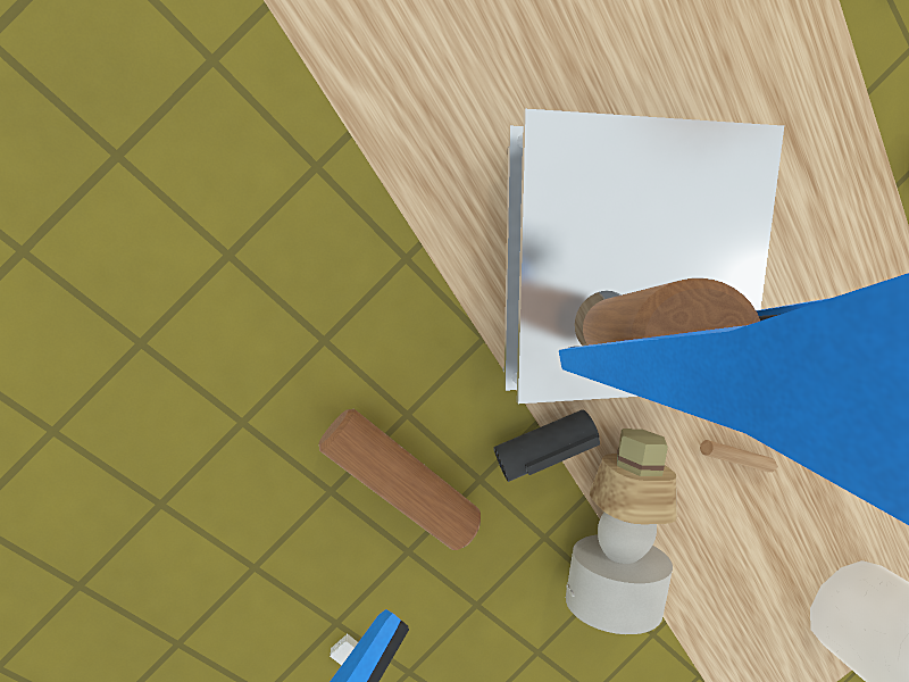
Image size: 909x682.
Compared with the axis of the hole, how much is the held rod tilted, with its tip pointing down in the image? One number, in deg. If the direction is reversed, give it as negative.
2

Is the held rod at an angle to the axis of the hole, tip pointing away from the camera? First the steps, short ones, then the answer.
If it were straight, the held rod would be seen about 32° from end-on
It's seen about 10° from end-on
Its tail end leans 32 - 10 = 22° toward the camera, so its tip points away from the camera
Final answer: Yes

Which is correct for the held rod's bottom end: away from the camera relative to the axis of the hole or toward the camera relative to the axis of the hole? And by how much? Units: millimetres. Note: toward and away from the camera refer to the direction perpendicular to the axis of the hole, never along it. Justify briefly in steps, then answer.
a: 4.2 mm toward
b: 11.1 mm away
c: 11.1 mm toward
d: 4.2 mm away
Tip at (613, 328), hole at (604, 322)
Gap along the axis ≈ 14.1 mm
Pushed straight in, it lands at (594, 323)
Its miss has a component of 9.4 px toward the camera
Scale that way ≈ 2.25 px/mm
Offset = 9.4 / 2.25 = 4.2 mm
Final answer: a

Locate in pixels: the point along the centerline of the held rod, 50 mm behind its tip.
(650, 333)

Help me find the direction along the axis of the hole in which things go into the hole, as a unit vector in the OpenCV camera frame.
[-0.18, -0.18, 0.97]

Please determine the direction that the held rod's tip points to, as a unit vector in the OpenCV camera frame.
[0.17, -0.06, 0.98]

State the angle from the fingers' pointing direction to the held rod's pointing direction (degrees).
22°

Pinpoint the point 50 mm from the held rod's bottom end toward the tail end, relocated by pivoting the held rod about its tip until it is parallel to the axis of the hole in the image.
(718, 357)
